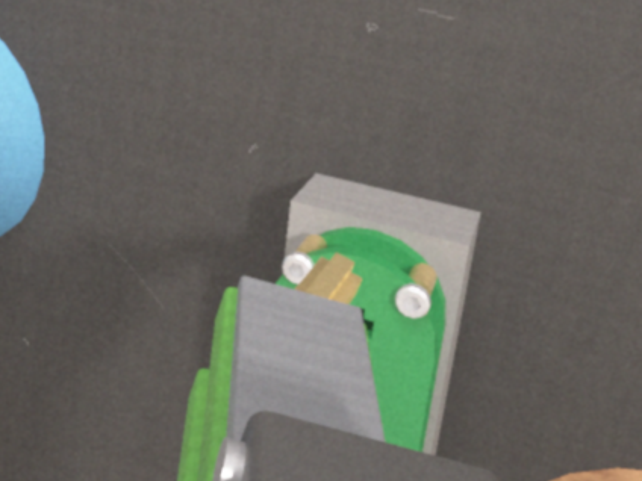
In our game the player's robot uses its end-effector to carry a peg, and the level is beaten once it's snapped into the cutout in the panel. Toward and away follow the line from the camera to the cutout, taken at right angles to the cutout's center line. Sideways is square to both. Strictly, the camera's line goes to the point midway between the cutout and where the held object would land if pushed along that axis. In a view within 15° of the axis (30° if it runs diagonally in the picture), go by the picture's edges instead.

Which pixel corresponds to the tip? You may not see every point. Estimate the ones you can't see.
x=338, y=275
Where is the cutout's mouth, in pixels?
x=352, y=324
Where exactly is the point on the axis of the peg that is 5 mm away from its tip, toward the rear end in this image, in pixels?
x=327, y=289
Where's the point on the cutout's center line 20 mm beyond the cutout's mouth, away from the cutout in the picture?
x=321, y=381
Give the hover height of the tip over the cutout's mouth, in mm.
18.9 mm
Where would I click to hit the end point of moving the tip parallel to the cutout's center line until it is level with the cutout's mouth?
x=366, y=230
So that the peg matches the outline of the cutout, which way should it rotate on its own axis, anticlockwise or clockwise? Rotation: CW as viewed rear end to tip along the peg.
Anticlockwise
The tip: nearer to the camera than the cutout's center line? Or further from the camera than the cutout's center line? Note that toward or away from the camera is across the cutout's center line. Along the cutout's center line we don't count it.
Nearer
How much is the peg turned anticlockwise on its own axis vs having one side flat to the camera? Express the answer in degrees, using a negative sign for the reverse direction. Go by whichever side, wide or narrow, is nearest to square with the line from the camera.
+12
